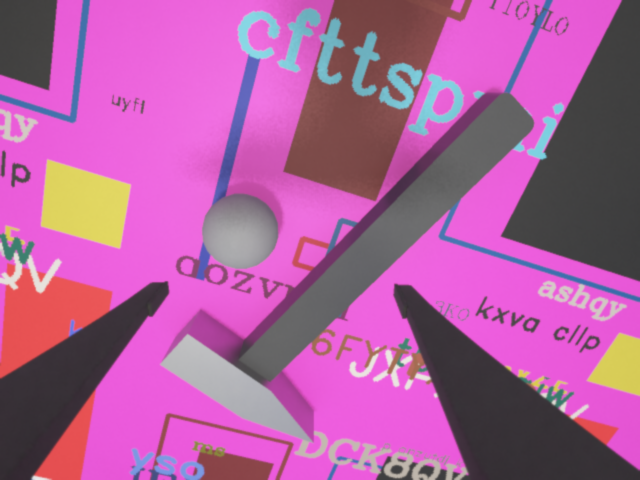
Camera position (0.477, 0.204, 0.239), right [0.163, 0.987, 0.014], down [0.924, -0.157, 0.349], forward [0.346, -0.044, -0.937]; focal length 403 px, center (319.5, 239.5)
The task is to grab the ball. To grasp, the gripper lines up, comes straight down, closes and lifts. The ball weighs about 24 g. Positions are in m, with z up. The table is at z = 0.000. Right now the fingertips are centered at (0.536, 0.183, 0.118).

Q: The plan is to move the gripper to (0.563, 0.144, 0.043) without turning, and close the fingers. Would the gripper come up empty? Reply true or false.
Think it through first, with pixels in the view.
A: Open fingertips: (159, 277) and (300, 279)
Their height above the table: 0.043 m
Way in: clear.
Between the pads: nothing. They close 0.009 m short of it.
Answer: true

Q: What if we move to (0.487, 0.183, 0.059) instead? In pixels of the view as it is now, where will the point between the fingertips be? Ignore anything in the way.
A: (269, 124)

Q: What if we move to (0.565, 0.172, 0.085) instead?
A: (276, 315)

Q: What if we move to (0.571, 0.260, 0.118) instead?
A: (513, 340)

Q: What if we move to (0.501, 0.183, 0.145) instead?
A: (245, 211)

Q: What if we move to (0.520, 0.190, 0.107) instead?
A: (293, 229)

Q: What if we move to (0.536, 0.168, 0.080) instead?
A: (253, 251)

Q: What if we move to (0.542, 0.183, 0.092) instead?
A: (289, 270)
